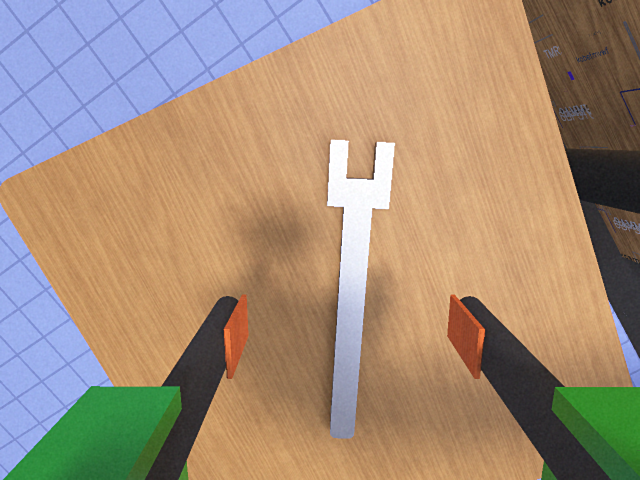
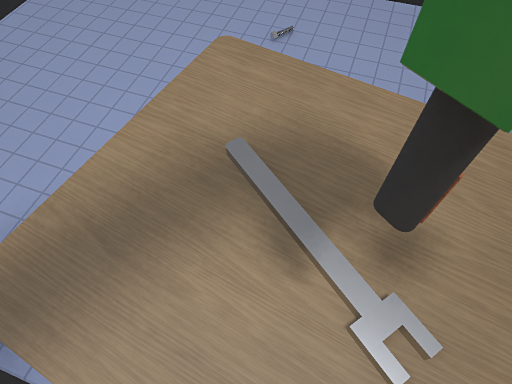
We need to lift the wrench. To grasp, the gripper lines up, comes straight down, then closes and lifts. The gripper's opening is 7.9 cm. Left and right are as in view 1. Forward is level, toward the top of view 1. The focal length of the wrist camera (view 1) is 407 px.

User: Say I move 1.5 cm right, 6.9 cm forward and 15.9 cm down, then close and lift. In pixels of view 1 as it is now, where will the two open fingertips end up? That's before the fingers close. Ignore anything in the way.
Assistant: (303, 137) and (411, 137)

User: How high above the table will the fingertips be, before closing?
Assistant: 0.6 cm

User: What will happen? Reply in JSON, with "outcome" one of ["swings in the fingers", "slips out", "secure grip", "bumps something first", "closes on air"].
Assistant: {"outcome": "swings in the fingers"}
